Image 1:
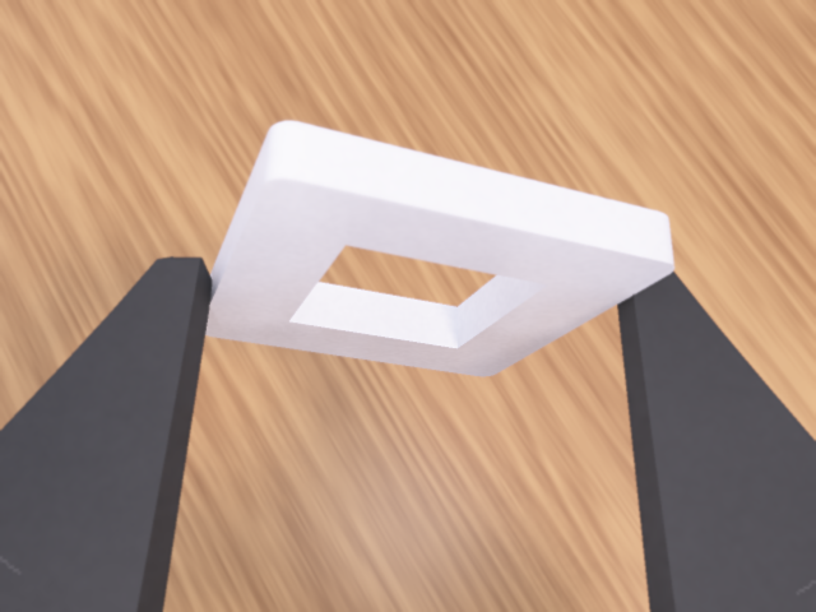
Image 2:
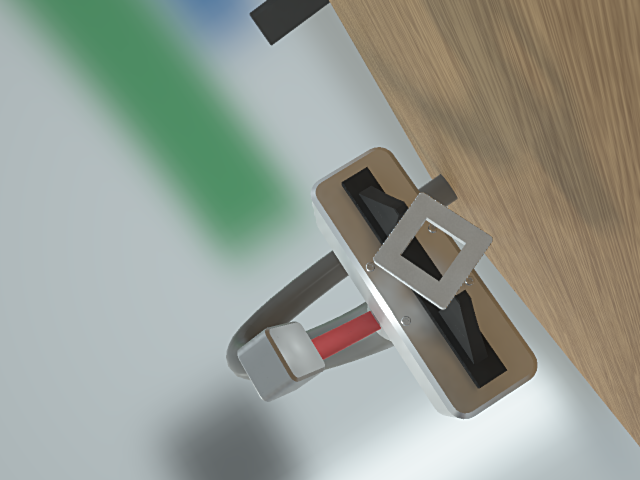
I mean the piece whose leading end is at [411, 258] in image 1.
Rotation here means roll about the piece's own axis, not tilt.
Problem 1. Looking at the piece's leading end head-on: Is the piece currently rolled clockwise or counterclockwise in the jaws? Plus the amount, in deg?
counterclockwise, 21.8 degrees

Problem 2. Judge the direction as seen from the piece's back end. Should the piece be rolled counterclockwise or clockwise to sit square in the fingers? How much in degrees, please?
counterclockwise, 21.8 degrees

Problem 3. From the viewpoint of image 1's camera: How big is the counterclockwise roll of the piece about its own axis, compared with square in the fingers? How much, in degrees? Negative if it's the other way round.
-21.8

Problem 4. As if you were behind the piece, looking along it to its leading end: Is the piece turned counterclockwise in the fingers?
no
